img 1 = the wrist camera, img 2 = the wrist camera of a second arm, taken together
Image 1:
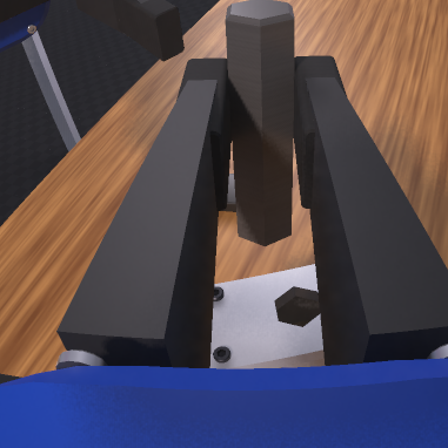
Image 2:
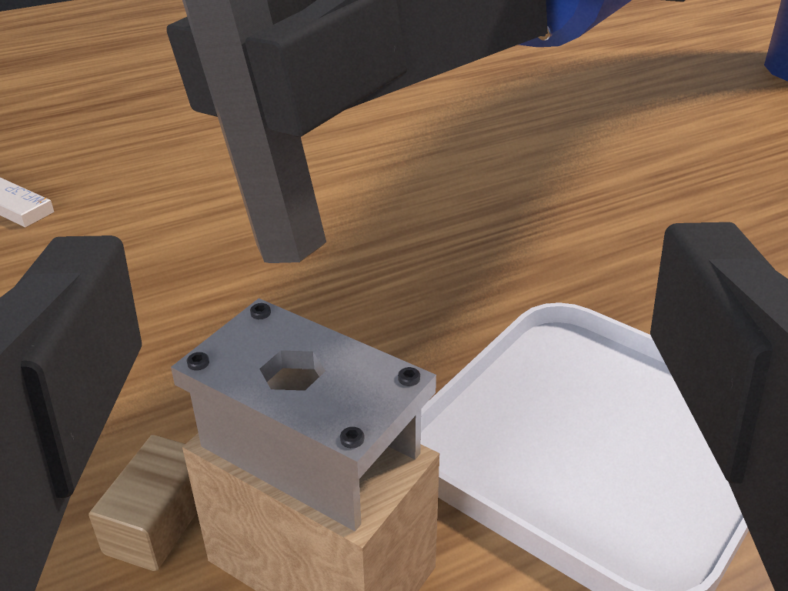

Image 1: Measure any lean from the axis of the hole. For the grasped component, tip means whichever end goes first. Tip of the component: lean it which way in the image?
Right

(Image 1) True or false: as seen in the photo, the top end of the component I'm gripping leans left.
False

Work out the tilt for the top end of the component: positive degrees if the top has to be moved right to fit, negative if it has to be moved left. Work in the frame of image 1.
-8°

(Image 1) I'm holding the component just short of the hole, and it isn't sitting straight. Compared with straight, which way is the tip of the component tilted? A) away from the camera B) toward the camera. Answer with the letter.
B

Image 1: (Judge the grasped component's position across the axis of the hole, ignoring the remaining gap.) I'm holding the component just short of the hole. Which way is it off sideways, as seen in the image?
Left.

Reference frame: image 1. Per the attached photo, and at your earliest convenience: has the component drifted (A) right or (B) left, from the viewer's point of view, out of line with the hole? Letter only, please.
B

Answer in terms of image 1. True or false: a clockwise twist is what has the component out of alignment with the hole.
True

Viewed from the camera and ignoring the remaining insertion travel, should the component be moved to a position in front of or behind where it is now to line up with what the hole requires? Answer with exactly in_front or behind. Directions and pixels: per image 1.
in_front

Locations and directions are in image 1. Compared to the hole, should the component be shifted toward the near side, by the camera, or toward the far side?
Toward the near side, 1.4 mm.
